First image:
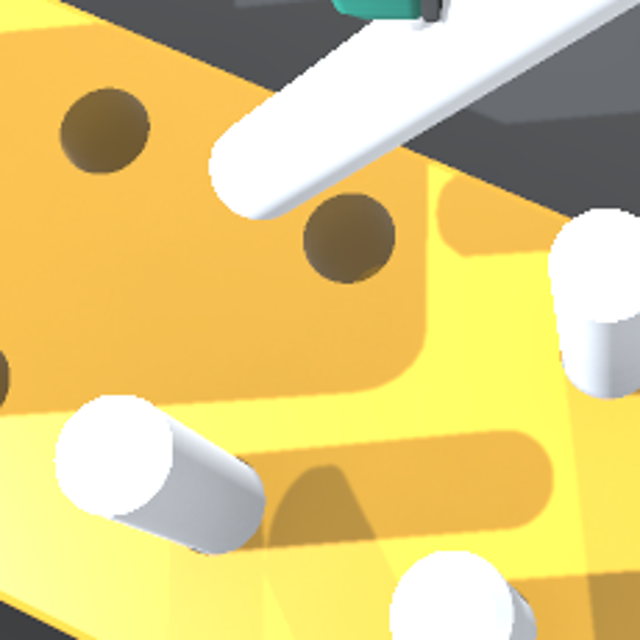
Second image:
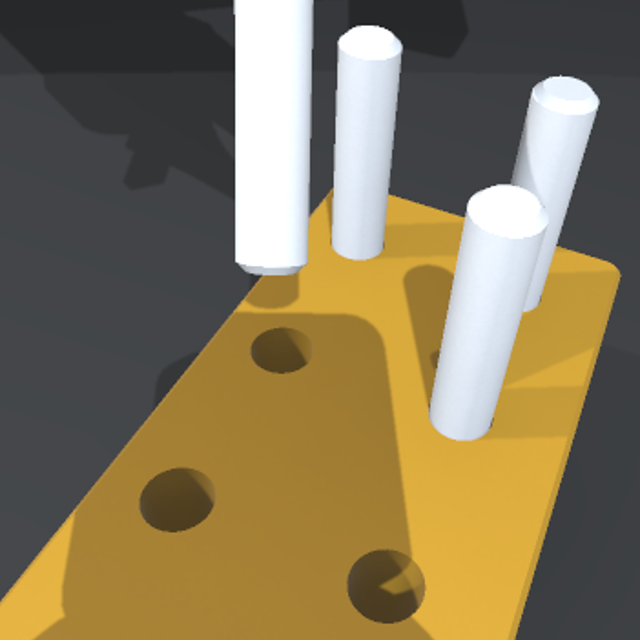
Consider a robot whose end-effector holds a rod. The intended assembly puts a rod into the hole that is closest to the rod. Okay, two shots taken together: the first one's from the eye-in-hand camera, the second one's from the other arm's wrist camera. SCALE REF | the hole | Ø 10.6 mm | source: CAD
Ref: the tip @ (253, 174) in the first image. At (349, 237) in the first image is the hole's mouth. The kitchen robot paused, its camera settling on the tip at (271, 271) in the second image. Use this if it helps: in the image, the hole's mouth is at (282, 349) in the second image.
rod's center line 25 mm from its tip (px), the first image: (356, 104)
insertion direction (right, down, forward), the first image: [0.03, 0.36, 0.93]
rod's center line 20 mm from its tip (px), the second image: (273, 124)
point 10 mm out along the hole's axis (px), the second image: (281, 307)
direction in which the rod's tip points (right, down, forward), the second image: [-0.05, 0.97, 0.24]
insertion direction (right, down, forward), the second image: [-0.09, 0.69, 0.72]
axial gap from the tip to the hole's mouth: 23.3 mm
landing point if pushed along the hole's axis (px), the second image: (275, 378)
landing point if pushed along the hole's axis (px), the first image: (293, 232)
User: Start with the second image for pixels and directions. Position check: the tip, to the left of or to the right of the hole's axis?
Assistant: left
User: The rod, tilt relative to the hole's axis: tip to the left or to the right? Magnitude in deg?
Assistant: left, 2°
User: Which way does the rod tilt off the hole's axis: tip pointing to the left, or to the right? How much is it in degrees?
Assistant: left, 2°
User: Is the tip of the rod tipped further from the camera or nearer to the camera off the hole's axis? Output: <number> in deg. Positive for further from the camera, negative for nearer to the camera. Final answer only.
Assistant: -32
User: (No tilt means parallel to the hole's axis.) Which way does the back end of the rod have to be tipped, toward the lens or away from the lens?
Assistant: Toward the lens
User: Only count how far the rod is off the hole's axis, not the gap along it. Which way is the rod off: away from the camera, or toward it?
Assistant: toward
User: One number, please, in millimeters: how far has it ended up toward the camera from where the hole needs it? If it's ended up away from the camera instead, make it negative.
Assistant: +6.3 mm
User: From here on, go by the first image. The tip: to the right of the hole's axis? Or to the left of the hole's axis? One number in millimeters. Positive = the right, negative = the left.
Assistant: -6.3
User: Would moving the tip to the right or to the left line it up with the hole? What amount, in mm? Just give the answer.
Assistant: right, 6.3 mm
